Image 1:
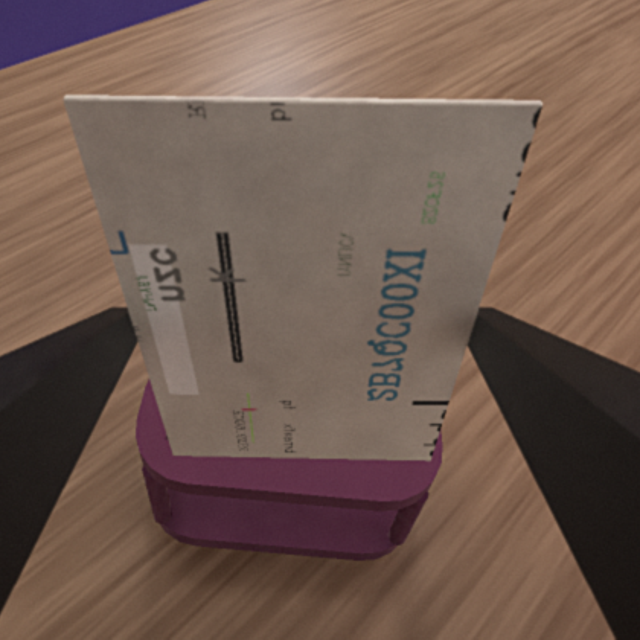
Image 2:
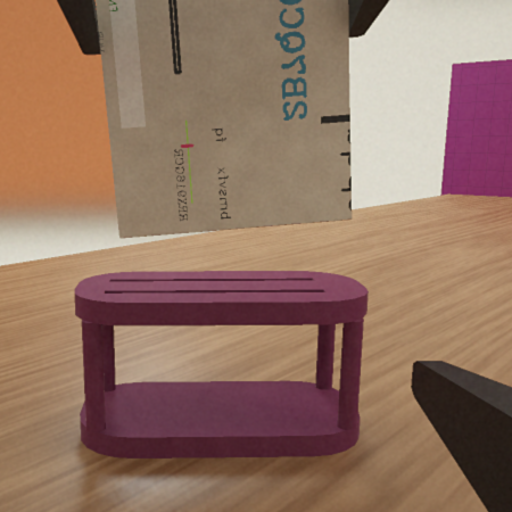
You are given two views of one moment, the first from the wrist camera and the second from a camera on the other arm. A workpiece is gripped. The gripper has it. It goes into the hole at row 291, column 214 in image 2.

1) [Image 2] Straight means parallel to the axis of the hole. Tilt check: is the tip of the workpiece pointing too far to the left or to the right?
right
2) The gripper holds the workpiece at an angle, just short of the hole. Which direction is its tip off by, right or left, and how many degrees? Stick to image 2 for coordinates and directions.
Right, 4.2 degrees
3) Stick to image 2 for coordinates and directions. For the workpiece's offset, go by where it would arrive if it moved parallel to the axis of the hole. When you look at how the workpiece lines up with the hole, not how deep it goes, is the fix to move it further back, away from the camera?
Yes
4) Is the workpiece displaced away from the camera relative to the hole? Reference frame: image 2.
No
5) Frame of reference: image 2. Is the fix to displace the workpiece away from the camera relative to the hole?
Yes
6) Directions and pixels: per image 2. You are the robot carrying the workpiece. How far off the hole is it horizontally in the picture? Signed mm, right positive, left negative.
+5 mm
